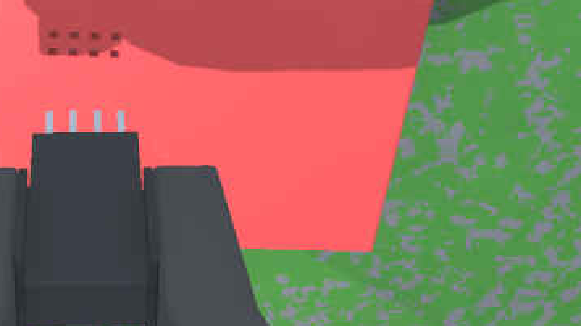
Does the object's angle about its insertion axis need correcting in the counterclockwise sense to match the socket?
No.
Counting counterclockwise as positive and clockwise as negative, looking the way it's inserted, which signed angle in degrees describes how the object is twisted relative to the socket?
3°
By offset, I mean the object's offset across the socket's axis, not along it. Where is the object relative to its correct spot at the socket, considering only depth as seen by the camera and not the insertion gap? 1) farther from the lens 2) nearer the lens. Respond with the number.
2
